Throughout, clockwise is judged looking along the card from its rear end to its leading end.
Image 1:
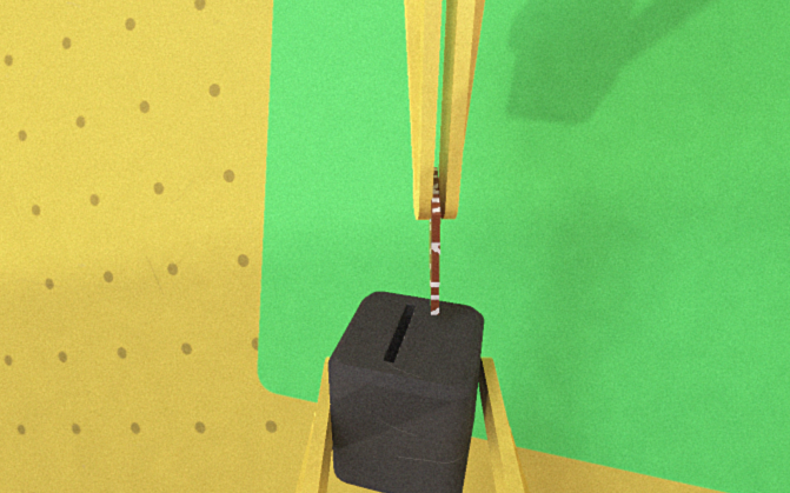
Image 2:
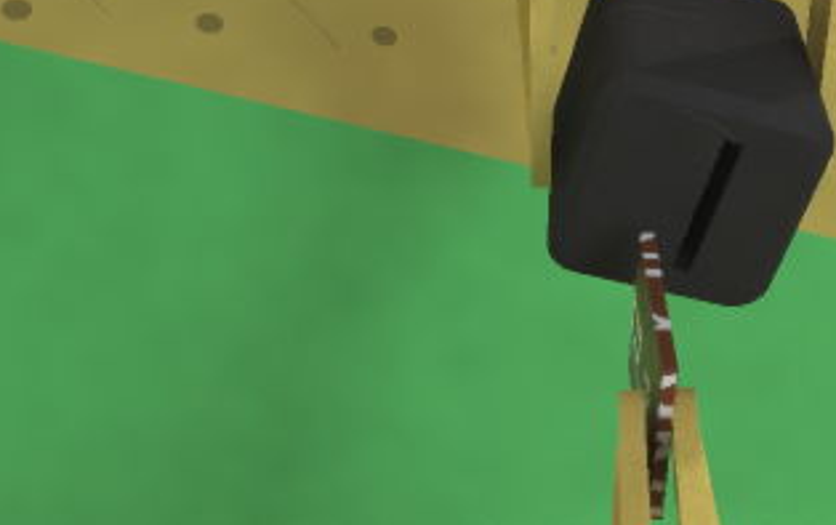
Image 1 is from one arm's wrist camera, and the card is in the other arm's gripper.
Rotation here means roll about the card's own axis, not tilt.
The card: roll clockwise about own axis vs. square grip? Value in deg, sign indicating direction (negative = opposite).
6
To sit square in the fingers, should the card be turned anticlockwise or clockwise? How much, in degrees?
6 degrees anticlockwise
